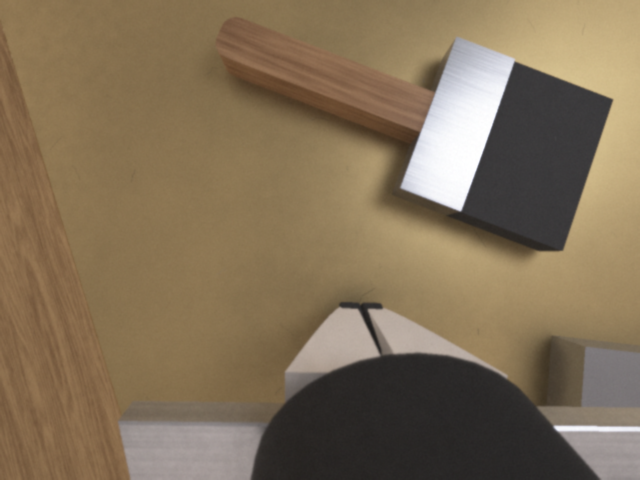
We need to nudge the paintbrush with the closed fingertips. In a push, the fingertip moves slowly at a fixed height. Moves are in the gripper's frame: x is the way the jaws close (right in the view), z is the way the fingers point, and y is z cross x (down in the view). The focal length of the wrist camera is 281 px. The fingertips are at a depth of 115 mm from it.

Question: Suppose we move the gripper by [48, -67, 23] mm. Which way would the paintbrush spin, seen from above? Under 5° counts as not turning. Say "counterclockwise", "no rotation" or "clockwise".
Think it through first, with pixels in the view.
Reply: The push goes from [359, 320] to [475, 154].
In the view, it goes mostly up.
The center of mass is at [443, 127].
The push's line passes right of the center of mass.
Pushing up, right of the center of mass, turns it counterclockwise.
Answer: counterclockwise
